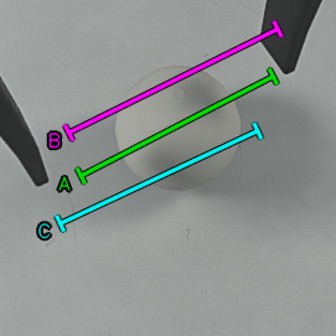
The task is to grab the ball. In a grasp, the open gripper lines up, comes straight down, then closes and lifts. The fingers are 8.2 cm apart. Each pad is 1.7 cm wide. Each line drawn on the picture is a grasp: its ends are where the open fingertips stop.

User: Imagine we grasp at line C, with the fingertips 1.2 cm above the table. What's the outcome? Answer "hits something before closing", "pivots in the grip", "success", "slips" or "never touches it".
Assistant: success
